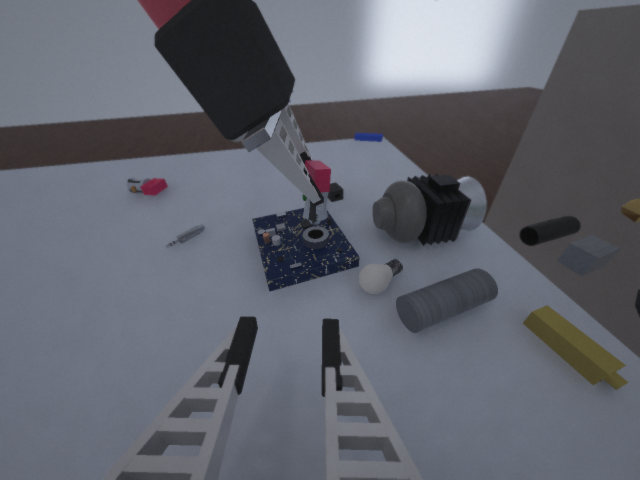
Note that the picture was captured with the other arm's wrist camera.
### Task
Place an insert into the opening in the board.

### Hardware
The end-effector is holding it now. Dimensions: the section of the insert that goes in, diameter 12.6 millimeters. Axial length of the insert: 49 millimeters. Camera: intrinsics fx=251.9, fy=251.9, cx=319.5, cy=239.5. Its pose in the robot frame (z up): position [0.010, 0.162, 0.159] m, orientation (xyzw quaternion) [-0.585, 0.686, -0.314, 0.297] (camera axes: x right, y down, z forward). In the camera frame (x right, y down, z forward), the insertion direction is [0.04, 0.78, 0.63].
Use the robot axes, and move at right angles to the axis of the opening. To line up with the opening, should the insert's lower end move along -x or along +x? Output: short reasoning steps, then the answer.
Move right ≈ 0.1 mm, along [-0.09, -1.00, 0.00]
Move farther from the camera ≈ 4.8 mm, along [1.00, -0.09, 0.00]
x: 0.1 × -0.09 + 4.8 × 1.0 = 4.8 mm
Answer: +x
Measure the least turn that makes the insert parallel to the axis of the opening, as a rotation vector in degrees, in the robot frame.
[-6, -7, 0]
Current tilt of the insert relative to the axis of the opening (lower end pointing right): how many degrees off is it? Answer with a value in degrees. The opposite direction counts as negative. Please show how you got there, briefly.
Lower end at (314, 222)
30 mm back along its center line: (316, 188)
If it were straight, that would be at (312, 190)
The difference has a component of 3.9 px right
At about 1.28 px/mm, that's 3.9 / 1.28 = 3.0 mm
Its tail end leans asin(3.0 / 30) = 6° that way, so its lower end points left
Answer: -6
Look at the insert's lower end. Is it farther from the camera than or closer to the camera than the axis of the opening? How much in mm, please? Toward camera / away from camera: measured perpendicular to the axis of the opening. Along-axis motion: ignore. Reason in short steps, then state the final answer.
Lower end at (314, 222), opening at (315, 234)
Gap along the axis ≈ 15.9 mm
Pushed straight in, it lands at (315, 237)
Its miss has a component of 3.3 px closer to the camera
Scale that way ≈ 0.68 px/mm
Offset = 3.3 / 0.68 = 4.9 mm
Answer: 4.9 mm closer
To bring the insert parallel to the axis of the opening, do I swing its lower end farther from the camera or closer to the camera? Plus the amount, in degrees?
8 deg farther
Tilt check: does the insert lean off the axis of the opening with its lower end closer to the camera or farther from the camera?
closer
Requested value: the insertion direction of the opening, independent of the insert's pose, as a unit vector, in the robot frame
[0.00, 0.00, -1.00]
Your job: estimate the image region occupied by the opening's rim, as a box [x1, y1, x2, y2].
[307, 229, 323, 238]
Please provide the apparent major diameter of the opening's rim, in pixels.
16
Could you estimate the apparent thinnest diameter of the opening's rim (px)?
10
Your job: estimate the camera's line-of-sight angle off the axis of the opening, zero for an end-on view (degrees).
53
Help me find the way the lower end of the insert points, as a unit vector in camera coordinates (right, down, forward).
[-0.05, 0.86, 0.51]
